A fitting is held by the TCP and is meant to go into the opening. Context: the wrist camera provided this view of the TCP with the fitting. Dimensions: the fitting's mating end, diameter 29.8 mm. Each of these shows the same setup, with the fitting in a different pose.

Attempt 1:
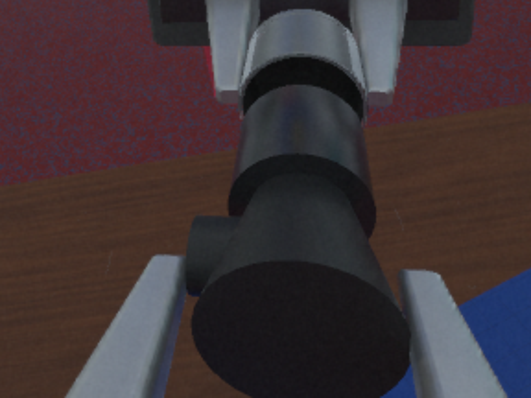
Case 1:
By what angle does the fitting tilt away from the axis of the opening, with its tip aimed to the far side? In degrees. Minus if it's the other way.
0
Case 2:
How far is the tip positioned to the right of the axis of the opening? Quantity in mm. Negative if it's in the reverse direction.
0
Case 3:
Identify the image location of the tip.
(301, 133)

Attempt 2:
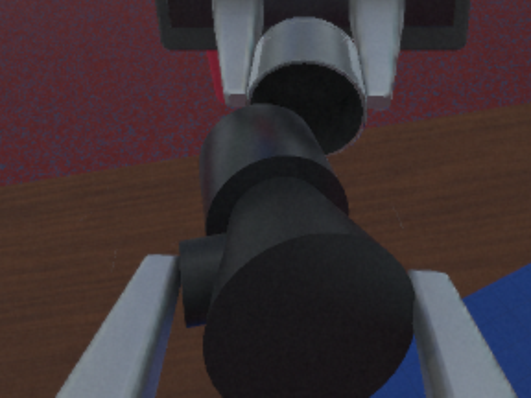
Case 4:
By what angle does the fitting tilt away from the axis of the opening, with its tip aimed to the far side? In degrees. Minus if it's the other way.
11
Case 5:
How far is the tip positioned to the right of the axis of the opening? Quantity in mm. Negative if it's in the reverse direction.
-12
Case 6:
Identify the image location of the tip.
(257, 157)

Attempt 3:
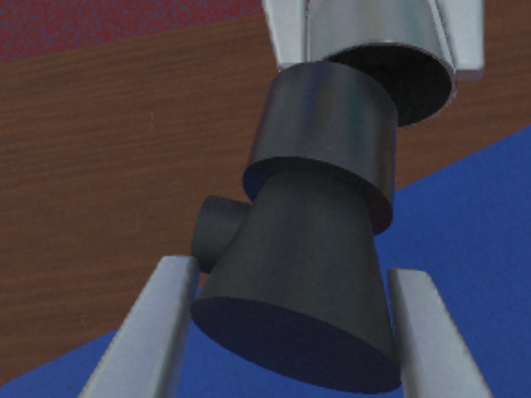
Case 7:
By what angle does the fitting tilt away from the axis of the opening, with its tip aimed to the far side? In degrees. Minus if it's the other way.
2
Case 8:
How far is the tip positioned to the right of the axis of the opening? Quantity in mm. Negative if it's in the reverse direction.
-11
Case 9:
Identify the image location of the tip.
(330, 102)

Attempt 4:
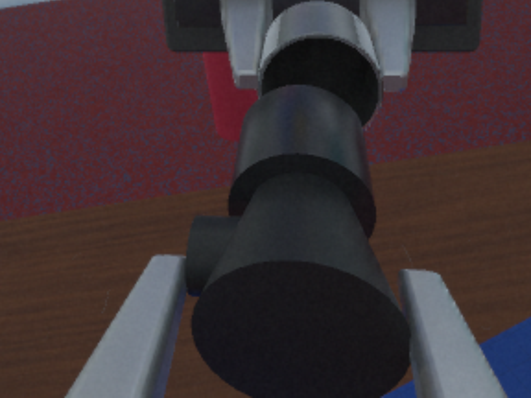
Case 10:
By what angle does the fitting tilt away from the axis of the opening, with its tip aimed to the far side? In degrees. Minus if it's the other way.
-5
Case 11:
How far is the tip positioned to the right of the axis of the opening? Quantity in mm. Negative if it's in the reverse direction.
-5
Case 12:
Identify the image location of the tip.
(301, 133)

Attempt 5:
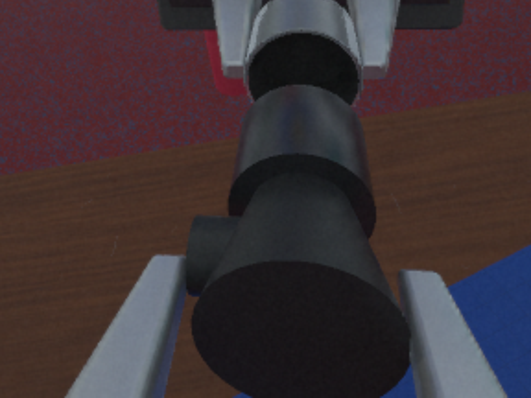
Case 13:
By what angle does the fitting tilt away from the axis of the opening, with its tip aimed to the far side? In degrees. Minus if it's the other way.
0
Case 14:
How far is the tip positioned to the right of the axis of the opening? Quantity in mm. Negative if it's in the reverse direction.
0
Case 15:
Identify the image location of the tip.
(301, 133)

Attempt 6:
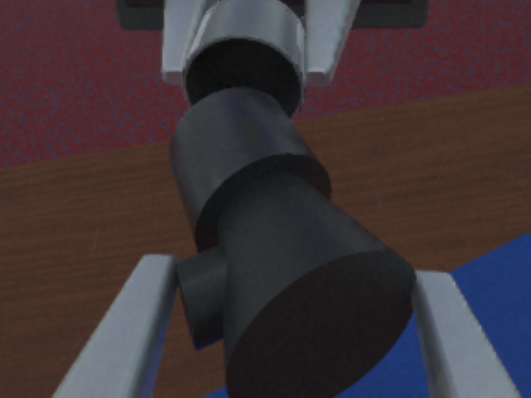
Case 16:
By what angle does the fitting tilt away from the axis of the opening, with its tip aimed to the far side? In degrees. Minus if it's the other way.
6
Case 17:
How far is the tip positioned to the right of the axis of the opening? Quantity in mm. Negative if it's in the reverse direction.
-1
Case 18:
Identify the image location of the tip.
(227, 137)
